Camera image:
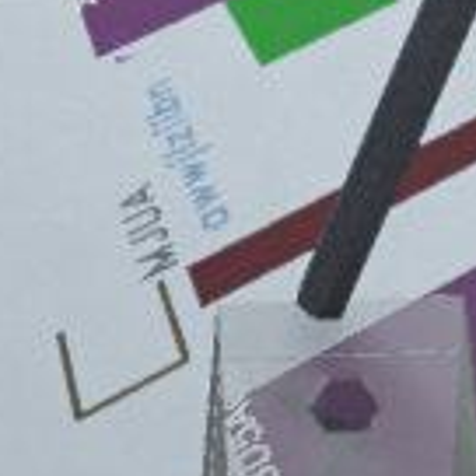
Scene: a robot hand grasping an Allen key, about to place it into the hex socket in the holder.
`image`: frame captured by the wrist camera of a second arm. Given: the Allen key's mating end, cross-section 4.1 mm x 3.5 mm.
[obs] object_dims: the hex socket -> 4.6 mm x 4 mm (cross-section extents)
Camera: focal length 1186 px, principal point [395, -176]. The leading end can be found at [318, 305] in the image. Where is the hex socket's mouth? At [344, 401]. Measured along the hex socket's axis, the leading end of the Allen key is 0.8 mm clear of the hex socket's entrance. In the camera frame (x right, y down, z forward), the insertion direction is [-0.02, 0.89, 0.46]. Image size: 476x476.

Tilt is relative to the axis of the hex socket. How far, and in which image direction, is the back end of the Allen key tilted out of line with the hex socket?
21° to the right

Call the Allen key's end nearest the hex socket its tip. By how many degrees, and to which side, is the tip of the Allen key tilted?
21° to the left

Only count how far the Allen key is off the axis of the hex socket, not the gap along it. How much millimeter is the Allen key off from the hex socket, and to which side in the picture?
1.8 mm to the left

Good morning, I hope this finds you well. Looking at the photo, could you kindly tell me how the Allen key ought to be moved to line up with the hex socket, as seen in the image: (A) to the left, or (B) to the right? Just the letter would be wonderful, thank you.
B

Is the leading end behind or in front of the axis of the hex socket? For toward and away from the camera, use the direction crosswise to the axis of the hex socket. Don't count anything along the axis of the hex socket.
behind

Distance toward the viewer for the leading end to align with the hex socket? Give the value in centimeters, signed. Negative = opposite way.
0.75

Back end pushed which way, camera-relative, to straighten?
Toward the camera.

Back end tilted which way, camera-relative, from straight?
Away from the camera.

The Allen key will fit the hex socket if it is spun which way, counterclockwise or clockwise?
clockwise

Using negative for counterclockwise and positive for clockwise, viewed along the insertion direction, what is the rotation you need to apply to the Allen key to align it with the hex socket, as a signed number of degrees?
+22°

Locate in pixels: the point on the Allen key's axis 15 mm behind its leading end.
[392, 136]

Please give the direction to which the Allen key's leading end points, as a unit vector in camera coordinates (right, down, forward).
[-0.36, 0.90, 0.25]

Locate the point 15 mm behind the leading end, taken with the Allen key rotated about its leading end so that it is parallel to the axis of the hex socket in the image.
[317, 150]

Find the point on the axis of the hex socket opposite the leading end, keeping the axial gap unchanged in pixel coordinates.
[344, 394]

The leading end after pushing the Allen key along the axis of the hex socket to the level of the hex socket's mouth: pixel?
[318, 312]
